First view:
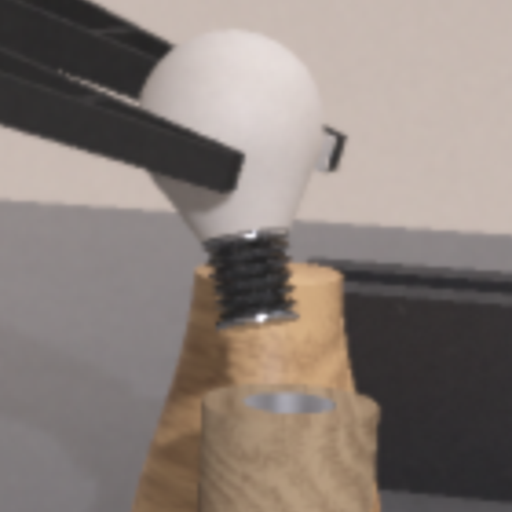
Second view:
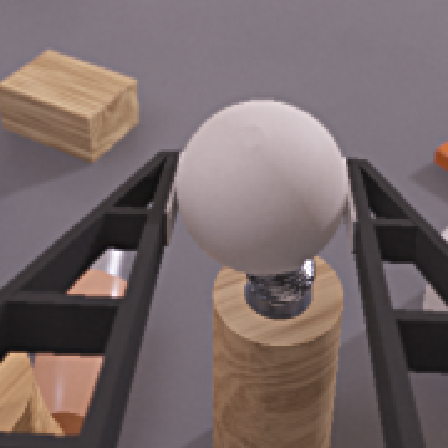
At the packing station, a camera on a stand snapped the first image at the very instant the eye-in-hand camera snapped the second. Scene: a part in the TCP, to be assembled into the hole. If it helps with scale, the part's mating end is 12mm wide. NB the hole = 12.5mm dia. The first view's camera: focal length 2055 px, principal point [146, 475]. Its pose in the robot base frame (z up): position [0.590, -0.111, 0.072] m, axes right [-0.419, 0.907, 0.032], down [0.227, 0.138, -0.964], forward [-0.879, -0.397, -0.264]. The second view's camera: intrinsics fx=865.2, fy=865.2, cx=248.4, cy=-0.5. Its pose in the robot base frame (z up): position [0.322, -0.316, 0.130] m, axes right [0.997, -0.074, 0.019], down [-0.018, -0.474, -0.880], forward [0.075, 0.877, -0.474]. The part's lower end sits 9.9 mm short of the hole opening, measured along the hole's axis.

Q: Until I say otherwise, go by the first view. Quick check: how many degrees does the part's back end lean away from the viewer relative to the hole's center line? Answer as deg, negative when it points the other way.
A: 15

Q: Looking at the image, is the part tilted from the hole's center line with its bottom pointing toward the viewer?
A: yes

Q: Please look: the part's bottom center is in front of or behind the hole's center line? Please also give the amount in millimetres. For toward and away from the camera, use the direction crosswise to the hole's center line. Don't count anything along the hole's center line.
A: behind, 2.1 mm

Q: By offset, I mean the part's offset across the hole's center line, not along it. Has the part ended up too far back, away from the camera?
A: Yes

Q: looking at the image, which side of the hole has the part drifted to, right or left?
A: left

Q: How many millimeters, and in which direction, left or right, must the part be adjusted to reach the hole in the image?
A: 4.8 mm, right
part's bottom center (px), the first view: [257, 325]
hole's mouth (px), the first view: [290, 403]
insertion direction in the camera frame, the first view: [-0.03, 0.96, 0.26]
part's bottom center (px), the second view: [281, 274]
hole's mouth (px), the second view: [278, 292]
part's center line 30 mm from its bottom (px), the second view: [259, 174]
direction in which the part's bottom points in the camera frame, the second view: [0.14, 0.70, 0.70]
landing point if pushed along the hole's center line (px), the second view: [279, 315]
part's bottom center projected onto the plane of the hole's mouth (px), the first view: [254, 397]
